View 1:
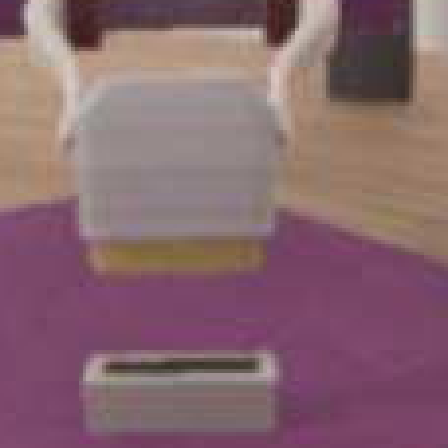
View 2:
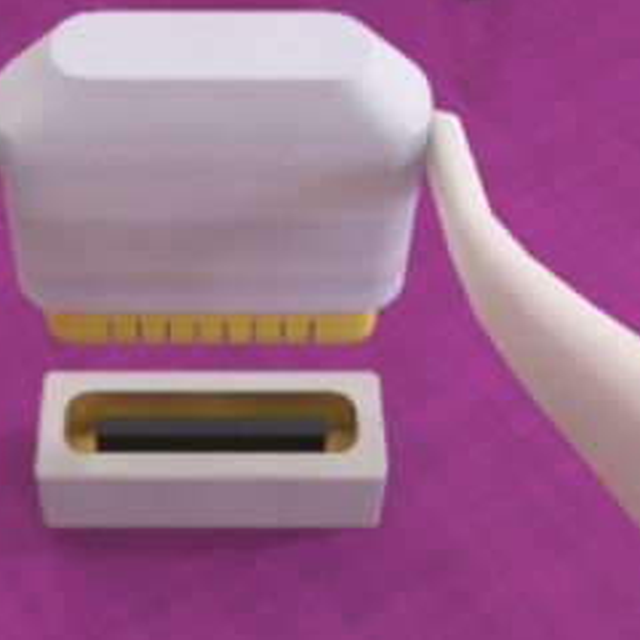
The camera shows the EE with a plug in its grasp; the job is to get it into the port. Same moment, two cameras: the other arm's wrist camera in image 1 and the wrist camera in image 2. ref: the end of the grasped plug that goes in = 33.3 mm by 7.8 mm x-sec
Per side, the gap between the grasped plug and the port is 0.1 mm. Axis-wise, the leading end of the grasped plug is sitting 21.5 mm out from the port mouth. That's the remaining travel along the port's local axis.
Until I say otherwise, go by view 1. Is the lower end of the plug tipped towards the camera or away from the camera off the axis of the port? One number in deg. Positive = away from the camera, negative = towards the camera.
0
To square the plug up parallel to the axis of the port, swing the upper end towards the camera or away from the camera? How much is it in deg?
0°
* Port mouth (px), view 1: (181, 366)
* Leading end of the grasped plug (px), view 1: (178, 266)
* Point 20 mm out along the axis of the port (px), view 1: (178, 274)
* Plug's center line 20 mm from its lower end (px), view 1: (175, 168)
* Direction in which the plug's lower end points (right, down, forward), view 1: [0.02, 0.87, 0.48]
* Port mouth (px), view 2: (210, 421)
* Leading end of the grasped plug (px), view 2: (210, 311)
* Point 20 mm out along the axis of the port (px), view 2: (210, 320)
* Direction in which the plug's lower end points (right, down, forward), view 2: [0.00, 0.68, 0.73]
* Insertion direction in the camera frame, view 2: [0.00, 0.68, 0.73]
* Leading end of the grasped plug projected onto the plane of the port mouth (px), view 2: (210, 421)
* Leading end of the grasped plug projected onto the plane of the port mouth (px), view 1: (181, 366)
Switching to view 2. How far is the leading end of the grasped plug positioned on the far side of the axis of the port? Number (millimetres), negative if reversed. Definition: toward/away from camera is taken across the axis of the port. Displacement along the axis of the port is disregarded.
0.0
